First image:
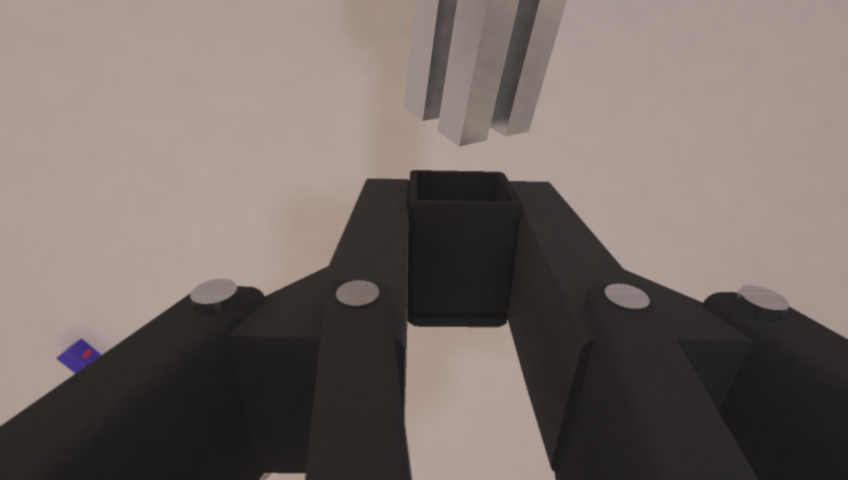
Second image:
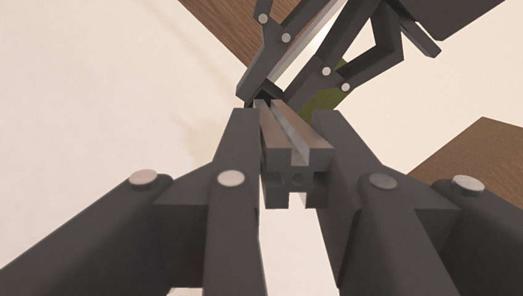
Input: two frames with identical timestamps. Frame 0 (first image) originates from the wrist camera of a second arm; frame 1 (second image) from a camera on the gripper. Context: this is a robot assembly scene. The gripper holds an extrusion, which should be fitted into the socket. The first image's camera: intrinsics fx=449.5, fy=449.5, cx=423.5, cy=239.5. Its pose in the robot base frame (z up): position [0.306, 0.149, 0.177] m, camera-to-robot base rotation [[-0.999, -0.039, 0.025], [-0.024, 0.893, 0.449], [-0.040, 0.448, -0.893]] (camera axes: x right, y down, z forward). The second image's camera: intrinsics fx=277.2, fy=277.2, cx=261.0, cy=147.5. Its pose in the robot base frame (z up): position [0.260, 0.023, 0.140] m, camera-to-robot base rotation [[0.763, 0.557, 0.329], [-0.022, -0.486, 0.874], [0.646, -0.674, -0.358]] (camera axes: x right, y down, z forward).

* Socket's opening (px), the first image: (461, 185)
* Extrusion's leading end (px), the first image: (465, 119)
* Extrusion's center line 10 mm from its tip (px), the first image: (477, 57)
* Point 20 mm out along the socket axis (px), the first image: (468, 68)
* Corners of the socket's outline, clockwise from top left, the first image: (416, 171), (497, 173), (513, 201), (416, 199)
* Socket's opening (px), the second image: (264, 107)
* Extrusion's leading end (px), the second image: (266, 113)
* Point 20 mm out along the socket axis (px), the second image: (265, 121)
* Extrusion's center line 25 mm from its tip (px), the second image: (271, 122)
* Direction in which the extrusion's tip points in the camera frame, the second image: [-0.06, -0.28, 0.96]
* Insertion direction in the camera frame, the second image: [-0.01, -0.50, 0.86]
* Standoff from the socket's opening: 12.1 mm
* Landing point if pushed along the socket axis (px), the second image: (266, 105)
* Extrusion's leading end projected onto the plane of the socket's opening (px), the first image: (461, 188)
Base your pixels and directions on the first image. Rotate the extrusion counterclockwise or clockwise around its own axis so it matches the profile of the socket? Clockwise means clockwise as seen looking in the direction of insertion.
Clockwise
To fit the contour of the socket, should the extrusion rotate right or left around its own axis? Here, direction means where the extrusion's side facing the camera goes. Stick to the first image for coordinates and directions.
Left
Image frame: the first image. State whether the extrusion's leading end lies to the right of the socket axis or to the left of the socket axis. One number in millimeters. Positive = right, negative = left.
0.1
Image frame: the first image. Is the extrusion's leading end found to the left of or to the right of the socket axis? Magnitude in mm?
Right, 0.1 mm
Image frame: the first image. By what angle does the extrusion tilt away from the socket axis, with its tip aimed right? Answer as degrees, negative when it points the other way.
-7
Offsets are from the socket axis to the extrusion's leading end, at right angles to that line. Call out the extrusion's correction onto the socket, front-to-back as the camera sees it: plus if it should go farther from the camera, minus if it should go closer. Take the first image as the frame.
+1.7 mm
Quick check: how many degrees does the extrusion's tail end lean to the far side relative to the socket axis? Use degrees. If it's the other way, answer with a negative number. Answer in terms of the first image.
-12
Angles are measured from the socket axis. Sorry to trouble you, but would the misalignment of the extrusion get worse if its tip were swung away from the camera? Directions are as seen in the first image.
Yes
